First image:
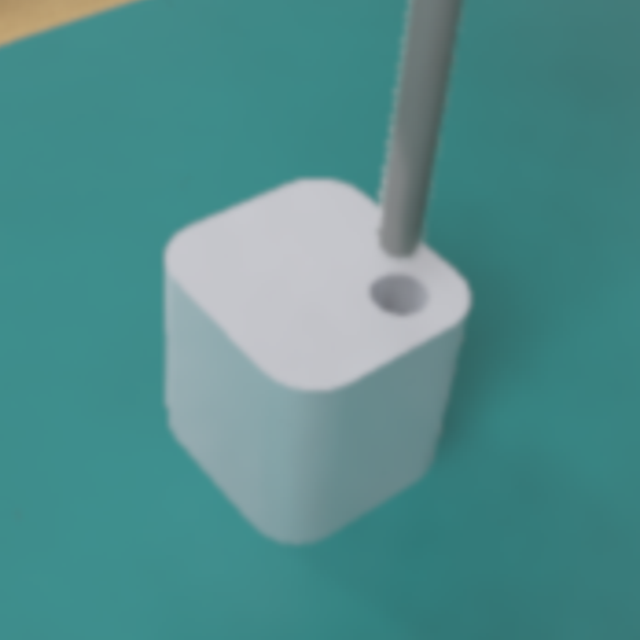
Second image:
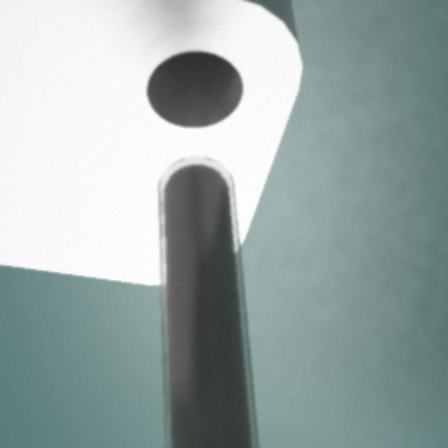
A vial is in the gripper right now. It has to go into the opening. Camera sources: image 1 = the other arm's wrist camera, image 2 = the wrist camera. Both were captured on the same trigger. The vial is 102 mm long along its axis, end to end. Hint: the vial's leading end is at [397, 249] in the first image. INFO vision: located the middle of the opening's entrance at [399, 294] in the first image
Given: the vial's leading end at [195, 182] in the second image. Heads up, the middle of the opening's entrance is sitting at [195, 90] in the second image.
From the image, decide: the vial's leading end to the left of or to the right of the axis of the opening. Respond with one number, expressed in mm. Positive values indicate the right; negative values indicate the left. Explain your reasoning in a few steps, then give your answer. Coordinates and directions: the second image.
Tip at [195, 182], opening at [195, 90]
Gap along the axis ≈ 13.5 mm
Pushed straight in, it lands at [191, 109]
Its miss has a component of 4.8 px to the left
Scale that way ≈ 8.14 px/mm
Offset = 4.8 / 8.14 = 0.6 mm
=> -0.6

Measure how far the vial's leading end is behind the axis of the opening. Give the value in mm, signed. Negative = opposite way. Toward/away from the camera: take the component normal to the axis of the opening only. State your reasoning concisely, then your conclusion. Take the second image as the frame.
The second image: tip at [195, 182], opening at [195, 90]
The first image: tip at [397, 249], opening at [399, 294]
Let g be the gap along the axis, d the offset away from the second image's camera, and s the offset to the right in the second image
s ≈ -0.6 mm
In the second image it looks 10.6 mm out along the axis: 0.61 g + 0.79 d = 10.6
In the first image it looks 8.3 mm out along the axis: 0.73 g - 0.61 d - 0.3 s = 8.3
Solving: g = 13.6 mm, d = 2.9 mm
=> 2.9
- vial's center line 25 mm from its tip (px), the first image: [414, 141]
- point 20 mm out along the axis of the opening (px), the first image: [412, 216]
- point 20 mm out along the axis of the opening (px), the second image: [202, 200]
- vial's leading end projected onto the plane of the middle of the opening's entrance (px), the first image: [388, 301]

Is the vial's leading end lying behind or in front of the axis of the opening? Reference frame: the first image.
in front

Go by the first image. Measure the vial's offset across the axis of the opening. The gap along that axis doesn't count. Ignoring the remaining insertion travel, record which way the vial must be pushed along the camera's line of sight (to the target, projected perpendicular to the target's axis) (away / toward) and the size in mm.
Away, 2.4 mm
